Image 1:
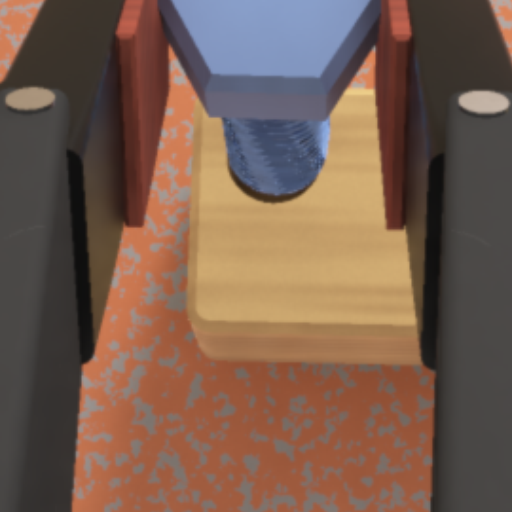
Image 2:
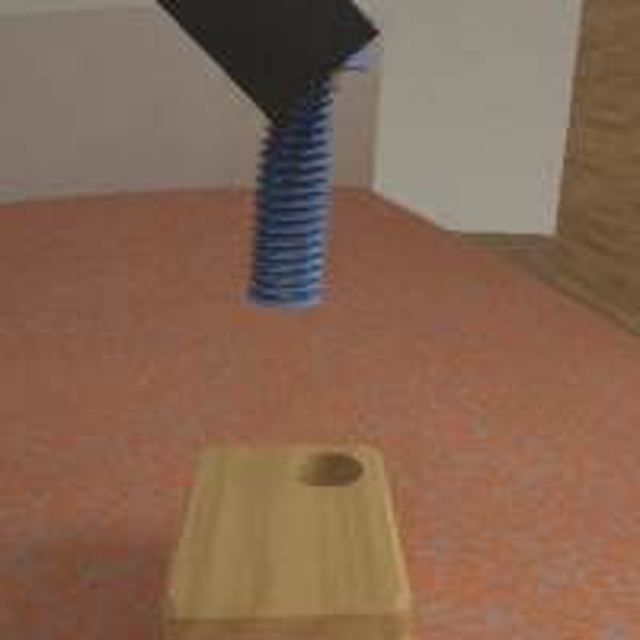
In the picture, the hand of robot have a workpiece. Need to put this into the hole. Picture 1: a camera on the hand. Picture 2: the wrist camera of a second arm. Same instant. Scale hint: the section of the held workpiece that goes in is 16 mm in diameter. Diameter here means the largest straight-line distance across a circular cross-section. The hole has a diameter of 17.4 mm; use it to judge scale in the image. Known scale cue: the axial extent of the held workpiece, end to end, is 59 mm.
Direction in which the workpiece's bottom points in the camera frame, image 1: [0.05, 0.39, 0.92]
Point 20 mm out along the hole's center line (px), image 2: [327, 387]
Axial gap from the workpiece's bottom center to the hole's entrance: 40.2 mm
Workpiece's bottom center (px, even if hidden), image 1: [277, 148]
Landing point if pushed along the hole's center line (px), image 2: [284, 472]

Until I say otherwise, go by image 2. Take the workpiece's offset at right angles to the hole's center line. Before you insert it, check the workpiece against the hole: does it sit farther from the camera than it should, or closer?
Closer

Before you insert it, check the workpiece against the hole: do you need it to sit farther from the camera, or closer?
Farther

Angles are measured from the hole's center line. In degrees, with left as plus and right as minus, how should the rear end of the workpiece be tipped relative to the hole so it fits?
+2.7°

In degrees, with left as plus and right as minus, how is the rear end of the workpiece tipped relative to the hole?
-2.7°
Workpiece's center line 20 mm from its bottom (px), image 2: [290, 204]
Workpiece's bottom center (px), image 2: [283, 299]

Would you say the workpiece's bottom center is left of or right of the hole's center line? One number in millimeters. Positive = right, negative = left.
-9.7
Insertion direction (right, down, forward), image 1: [0.04, 0.35, 0.94]
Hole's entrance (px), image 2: [326, 469]
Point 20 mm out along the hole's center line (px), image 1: [272, 125]
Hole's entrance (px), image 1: [273, 156]
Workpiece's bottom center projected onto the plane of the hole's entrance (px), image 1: [279, 208]
